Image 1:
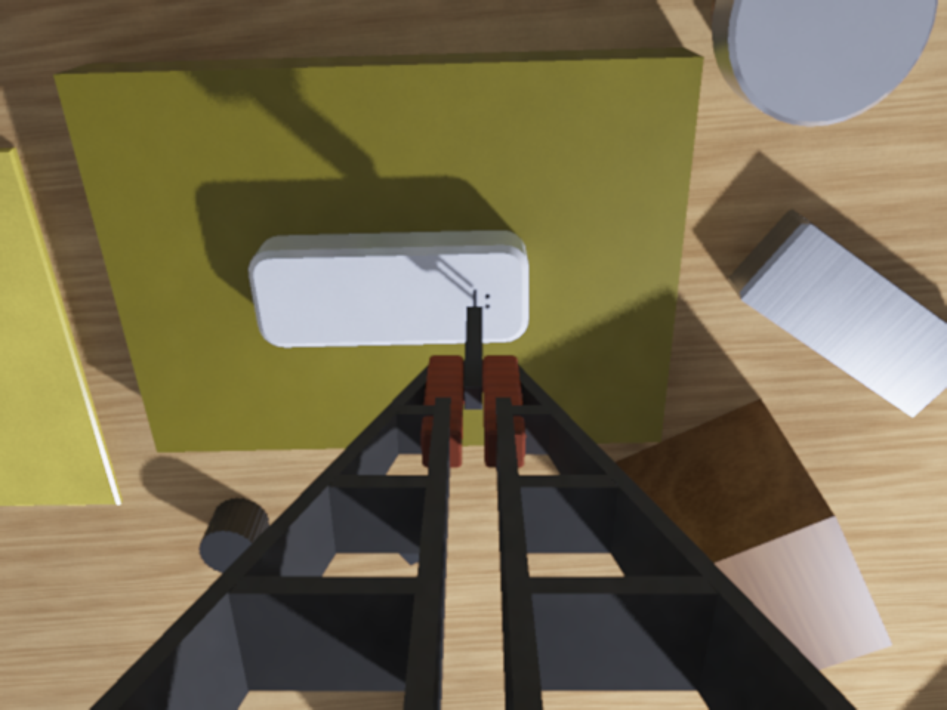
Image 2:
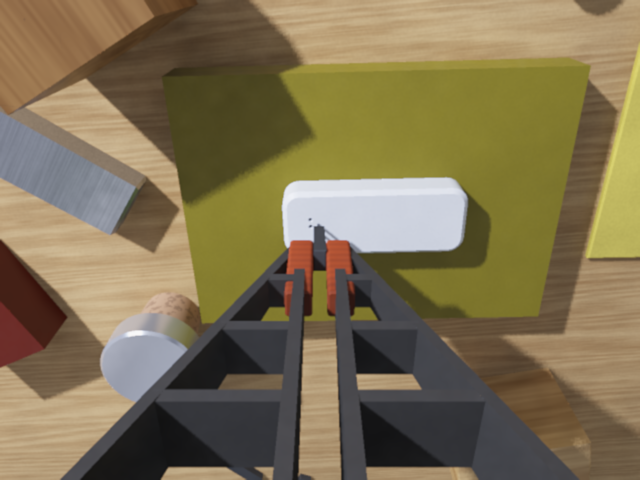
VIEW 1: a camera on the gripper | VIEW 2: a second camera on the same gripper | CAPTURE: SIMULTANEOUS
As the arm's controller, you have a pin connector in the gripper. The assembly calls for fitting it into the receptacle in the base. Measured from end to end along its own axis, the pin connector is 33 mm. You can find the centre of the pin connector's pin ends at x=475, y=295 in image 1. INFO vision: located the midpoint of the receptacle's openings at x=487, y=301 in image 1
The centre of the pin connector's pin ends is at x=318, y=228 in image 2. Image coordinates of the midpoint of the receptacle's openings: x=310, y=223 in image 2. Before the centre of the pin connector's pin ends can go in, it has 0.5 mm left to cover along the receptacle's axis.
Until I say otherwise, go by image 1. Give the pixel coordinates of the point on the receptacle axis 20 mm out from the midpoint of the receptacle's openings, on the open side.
x=488, y=343
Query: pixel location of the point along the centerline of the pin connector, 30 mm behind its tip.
x=473, y=388
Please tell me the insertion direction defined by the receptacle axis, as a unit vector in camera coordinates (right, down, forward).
[0.00, -0.47, 0.88]
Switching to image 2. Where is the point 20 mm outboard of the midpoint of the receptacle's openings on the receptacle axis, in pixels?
x=309, y=252
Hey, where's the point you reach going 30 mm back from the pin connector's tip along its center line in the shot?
x=319, y=257
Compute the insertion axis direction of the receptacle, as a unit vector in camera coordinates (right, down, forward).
[0.00, -0.46, 0.89]
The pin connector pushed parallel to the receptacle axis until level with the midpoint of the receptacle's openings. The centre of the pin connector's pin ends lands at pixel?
x=318, y=227
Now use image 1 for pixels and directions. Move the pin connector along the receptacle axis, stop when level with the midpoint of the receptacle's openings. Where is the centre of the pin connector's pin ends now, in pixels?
x=475, y=294
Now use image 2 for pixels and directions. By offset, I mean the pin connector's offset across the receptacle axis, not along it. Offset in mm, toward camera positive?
-1.6 mm
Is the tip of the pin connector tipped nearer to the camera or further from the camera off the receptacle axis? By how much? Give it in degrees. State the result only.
Further, 11°
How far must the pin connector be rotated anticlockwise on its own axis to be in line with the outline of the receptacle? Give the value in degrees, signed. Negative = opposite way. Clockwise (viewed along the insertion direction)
1
